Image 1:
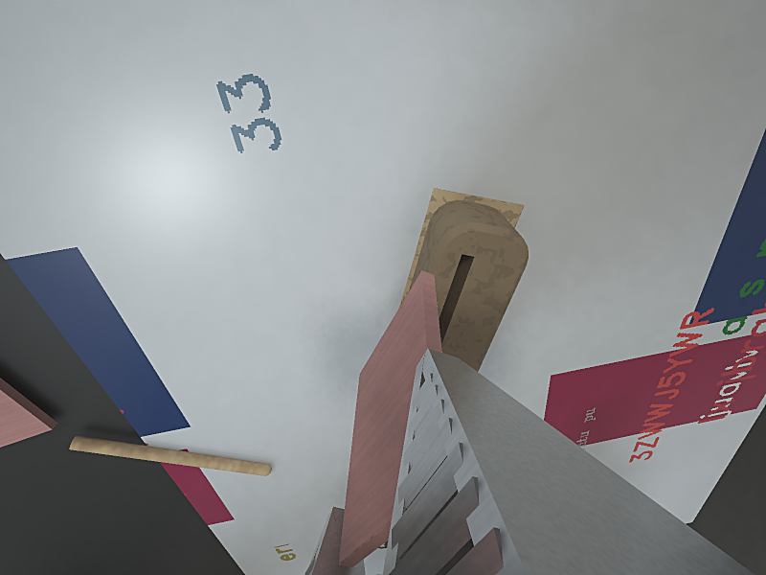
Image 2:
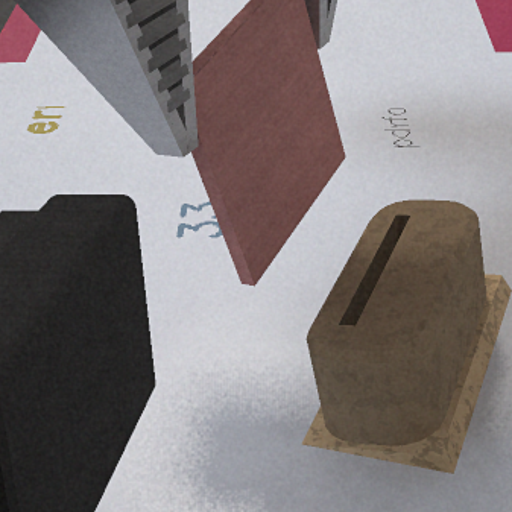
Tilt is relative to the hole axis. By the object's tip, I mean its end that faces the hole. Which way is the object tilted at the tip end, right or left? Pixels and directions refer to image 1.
Right
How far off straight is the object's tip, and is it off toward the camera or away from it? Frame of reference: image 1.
9.6°, toward the camera
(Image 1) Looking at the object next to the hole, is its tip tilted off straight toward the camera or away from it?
Its tip is tilted off toward the camera.
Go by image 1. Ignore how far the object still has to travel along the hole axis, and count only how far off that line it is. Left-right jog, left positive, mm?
-14.0 mm
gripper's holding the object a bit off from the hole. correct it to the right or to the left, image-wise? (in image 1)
to the right
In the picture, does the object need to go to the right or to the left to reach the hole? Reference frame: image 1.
It needs to go to the right.
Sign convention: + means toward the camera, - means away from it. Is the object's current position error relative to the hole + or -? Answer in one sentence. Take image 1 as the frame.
The error is +.
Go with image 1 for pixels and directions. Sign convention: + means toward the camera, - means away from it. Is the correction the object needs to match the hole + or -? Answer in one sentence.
The correction is -.
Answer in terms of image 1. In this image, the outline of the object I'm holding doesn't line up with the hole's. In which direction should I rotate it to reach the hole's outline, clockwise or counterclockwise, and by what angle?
Counterclockwise, 9.9°.
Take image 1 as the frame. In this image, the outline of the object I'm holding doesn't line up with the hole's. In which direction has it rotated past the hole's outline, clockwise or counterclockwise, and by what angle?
Clockwise, 9.9°.
